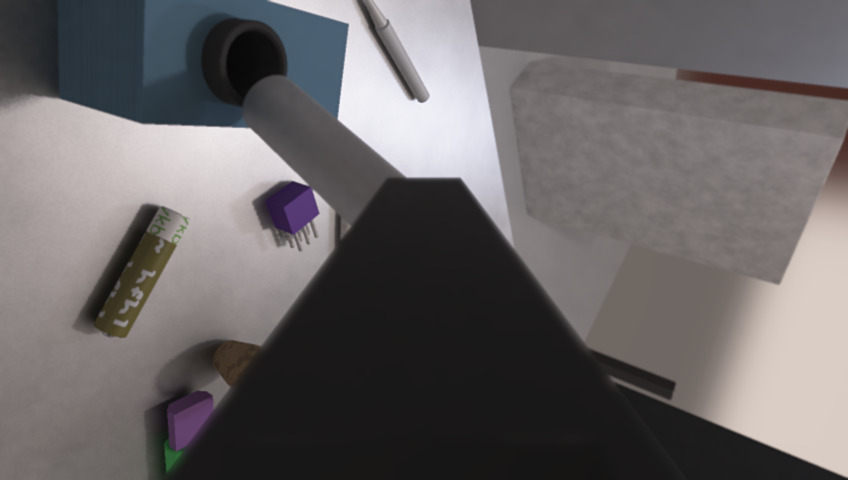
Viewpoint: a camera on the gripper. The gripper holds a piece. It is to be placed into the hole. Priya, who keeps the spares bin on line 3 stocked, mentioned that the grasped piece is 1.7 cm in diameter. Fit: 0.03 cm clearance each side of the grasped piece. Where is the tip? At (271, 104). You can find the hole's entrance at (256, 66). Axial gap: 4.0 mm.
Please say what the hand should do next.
Tilt the piece's rear end 20 degrees up in the image and 4 degrees away from the camera, pivoting on its tip. Move the piece 9.1 mm up in the image and 3.3 mm towards the camera. Then slide it straight in.
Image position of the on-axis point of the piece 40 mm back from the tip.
(362, 187)
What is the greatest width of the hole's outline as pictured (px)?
70 px
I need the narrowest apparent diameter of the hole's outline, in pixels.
54 px
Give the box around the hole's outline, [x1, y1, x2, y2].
[227, 30, 281, 100]
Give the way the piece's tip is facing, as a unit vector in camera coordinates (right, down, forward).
[-0.66, -0.60, 0.45]
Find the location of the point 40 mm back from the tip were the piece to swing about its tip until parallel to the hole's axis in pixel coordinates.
(388, 131)
